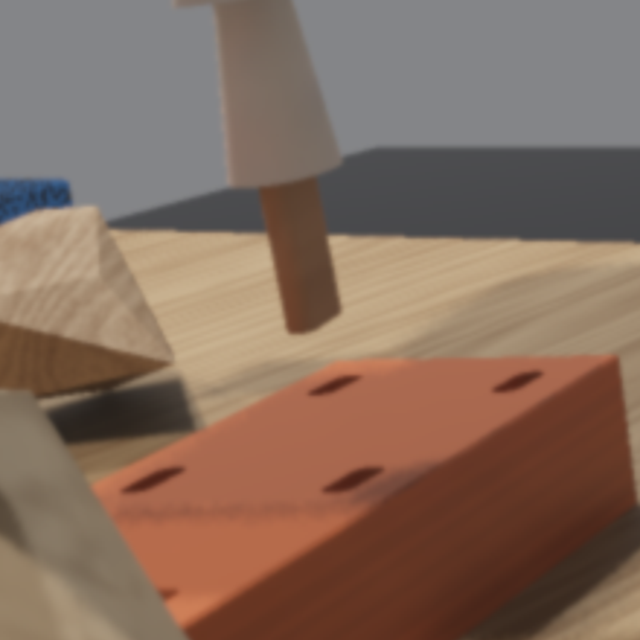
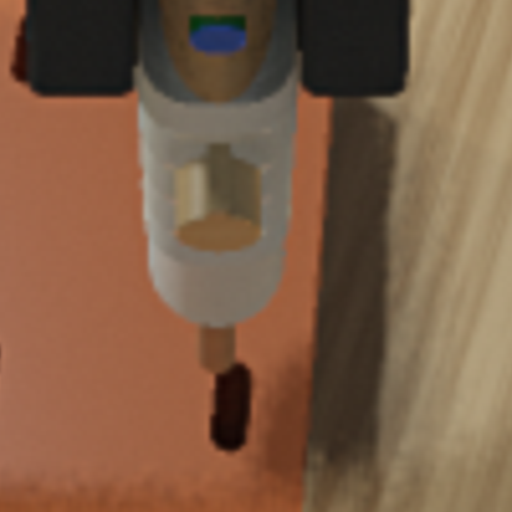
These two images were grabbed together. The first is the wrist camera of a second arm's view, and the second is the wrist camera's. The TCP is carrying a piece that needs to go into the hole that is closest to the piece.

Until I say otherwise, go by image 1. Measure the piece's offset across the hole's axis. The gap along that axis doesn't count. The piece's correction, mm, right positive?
1.5 mm
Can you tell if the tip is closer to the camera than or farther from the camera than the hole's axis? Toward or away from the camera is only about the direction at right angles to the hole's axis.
Farther
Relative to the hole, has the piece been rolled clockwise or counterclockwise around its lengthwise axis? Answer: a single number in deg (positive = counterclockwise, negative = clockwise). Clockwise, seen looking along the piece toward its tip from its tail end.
5.6
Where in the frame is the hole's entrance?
(353, 479)
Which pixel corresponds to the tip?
(315, 323)
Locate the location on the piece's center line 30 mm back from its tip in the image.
(259, 37)
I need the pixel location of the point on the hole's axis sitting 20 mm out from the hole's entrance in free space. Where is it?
(326, 291)
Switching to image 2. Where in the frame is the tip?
(216, 327)
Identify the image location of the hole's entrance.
(231, 405)
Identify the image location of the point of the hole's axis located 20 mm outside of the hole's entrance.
(240, 316)
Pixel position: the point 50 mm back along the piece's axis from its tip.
(217, 48)
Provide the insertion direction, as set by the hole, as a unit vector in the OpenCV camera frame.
[-0.03, 0.57, 0.82]
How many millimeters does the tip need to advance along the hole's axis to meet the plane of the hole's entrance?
16.7 mm
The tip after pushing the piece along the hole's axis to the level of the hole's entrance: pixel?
(211, 400)
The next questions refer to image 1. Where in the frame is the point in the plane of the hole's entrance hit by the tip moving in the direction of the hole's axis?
(338, 478)
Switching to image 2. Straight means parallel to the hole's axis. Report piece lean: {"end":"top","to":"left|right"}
{"end":"top","to":"left"}
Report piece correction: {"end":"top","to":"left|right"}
{"end":"top","to":"right"}
